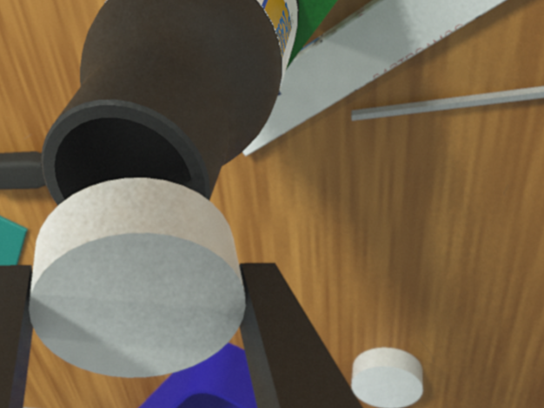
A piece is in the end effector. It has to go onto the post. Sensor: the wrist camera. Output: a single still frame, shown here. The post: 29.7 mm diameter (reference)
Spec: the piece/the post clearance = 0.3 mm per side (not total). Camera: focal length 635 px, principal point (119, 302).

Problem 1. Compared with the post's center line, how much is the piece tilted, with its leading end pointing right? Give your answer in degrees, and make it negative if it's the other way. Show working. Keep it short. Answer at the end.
Leading end at (134, 257)
10 mm back along its center line: (136, 301)
If it were straight, that would be at (116, 298)
The difference has a component of 19.0 px right
At about 6.27 px/mm, that's 19.0 / 6.27 = 3.0 mm
Its tail end leans asin(3.0 / 10) = 17° that way, so its leading end points left
=> -17
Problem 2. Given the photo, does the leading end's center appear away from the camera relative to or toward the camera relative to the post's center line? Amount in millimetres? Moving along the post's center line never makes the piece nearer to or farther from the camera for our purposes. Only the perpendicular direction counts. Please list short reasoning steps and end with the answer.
Leading end at (134, 257), post at (122, 183)
Gap along the axis ≈ 7.1 mm
Pushed straight on, it lands at (146, 232)
Its miss has a component of 33.2 px away from the camera
Scale that way ≈ 4.45 px/mm
Offset = 33.2 / 4.45 = 7.5 mm
=> away, 7.5 mm
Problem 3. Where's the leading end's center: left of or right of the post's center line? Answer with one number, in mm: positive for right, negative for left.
7.4
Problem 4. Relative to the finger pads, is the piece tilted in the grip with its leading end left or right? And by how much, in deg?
0°
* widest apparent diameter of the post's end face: 170 px
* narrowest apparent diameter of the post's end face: 133 px
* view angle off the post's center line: 39°
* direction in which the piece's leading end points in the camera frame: [-0.01, -0.74, 0.68]
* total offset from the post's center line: 10.5 mm
